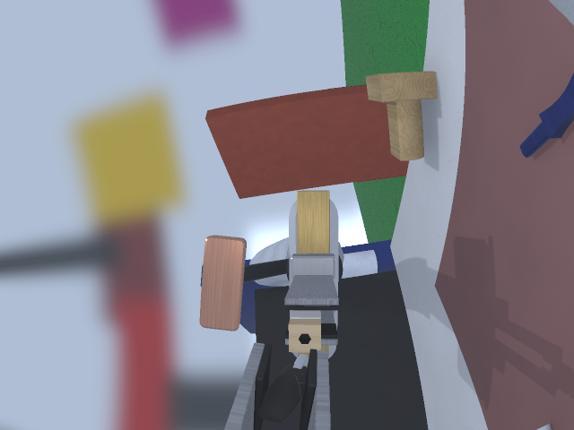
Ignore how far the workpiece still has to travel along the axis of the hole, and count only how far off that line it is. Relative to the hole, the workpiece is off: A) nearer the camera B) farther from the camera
B

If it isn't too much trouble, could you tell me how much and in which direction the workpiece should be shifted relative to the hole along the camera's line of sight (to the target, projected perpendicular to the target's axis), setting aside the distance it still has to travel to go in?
3.3 mm toward the camera

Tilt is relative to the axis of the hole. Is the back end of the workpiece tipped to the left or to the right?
left

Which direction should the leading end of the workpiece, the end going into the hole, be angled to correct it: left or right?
left

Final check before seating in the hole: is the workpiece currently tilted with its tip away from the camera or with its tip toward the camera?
It is tilted with its tip 5° toward the camera.
